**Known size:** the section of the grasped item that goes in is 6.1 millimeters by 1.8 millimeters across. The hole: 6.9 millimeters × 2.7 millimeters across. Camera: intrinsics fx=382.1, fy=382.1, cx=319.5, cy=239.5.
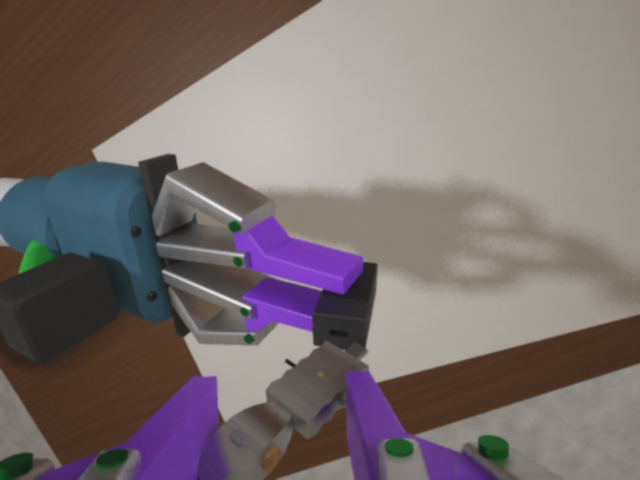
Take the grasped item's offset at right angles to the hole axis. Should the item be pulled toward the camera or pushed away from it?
pushed
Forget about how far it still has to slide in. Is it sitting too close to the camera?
Yes
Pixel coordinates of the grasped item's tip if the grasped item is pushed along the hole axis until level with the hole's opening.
(363, 337)
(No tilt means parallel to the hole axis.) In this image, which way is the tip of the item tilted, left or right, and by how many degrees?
Right, 28.3 degrees
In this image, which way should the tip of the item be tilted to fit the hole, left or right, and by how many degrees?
Left, 28.3 degrees
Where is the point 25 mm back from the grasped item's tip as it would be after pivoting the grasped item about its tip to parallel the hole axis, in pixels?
(348, 410)
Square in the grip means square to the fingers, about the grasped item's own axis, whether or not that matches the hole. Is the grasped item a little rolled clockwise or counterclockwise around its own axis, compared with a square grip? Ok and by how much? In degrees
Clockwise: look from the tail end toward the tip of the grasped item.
0.3° counterclockwise
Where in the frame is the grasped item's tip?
(361, 347)
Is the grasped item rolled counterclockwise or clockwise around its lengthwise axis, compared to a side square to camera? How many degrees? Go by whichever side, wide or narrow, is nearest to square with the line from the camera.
33.3° counterclockwise
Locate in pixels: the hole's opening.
(338, 333)
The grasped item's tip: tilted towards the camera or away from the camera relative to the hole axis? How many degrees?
6.0° towards
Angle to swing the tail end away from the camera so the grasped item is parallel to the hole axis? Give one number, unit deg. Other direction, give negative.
-6.0
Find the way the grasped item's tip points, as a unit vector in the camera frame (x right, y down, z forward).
[0.67, -0.34, 0.66]
